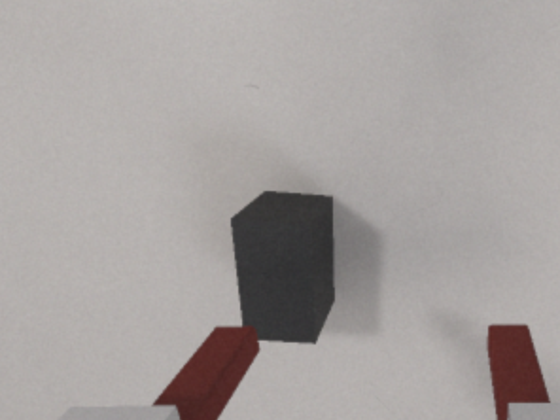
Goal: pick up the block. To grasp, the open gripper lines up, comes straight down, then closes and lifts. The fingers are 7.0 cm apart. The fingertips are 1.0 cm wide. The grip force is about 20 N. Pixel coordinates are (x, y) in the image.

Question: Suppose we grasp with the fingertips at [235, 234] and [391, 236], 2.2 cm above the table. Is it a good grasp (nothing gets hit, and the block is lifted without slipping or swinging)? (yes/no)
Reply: yes
